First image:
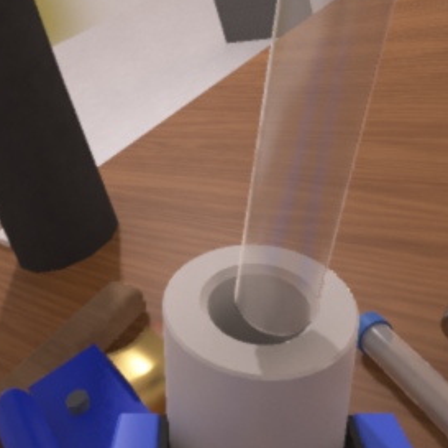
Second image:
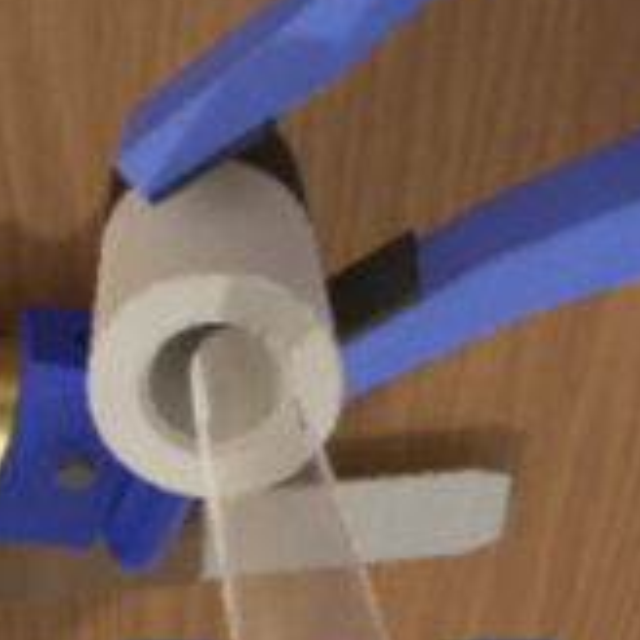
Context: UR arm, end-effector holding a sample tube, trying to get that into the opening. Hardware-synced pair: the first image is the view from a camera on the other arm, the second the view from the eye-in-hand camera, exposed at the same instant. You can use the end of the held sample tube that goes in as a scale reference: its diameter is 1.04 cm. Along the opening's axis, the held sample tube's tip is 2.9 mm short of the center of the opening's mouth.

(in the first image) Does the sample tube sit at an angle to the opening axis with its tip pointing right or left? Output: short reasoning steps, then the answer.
Tip at [274, 305]
30 mm back along its center line: [315, 99]
If it were straight, that would be at [286, 83]
The difference has a component of 28.0 px right
At about 9.8 px/mm, that's 28.0 / 9.8 = 2.9 mm
Its back end leans asin(2.9 / 30) = 6° that way, so its tip points left
Final answer: left

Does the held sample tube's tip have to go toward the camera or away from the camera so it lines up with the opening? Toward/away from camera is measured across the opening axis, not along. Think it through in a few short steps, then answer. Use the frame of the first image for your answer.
The first image: tip at [274, 305], opening at [258, 300]
The second image: tip at [241, 370], opening at [215, 388]
Let g be the gap along the axis, d the offset away from the first image's camera, and s the offset to the right in the first image
s ≈ 2.1 mm
In the first image it looks -0.4 mm out along the axis: 0.76 g + 0.65 d - 0.01 s = -0.4
In the second image it looks 2.6 mm across the axis (right is positive): -0.89 d - 0.45 s = 2.6
Solving: g = 2.9 mm, d = -4.0 mm
Final answer: away

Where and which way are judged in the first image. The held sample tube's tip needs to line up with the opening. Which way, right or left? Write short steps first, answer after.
Tip at [274, 305], opening at [258, 300]
Gap along the axis ≈ 2.9 mm
Pushed straight in, it lands at [273, 322]
Its miss has a component of 15.8 px right
Scale that way ≈ 7.65 px/mm
Offset = 15.8 / 7.65 = 2.1 mm
Final answer: left

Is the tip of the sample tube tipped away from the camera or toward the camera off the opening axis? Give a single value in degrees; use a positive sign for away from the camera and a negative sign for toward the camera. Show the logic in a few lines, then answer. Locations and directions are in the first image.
If it were straight, the sample tube would be seen about 49° from end-on
It's seen about 43° from end-on
Its back end leans 49 - 43 = 6° toward the camera, so its tip points away from the camera
Final answer: 6

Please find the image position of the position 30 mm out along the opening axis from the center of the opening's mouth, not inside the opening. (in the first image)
[267, 94]

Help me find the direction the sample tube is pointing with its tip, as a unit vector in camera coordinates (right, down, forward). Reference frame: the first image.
[-0.05, 0.85, 0.52]

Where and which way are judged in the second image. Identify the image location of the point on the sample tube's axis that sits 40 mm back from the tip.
[298, 597]

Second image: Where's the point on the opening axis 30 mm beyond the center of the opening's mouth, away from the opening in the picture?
[225, 589]

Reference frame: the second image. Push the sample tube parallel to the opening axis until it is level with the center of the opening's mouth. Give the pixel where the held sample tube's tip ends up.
[239, 355]

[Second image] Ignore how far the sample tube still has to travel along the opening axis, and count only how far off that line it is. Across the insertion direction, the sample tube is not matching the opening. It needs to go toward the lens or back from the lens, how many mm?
Back from the lens, 3.6 mm.

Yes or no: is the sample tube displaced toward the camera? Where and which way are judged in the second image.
Yes

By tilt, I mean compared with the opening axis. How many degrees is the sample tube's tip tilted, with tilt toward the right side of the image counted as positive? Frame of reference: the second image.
-4°

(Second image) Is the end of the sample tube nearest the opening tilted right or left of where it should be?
left
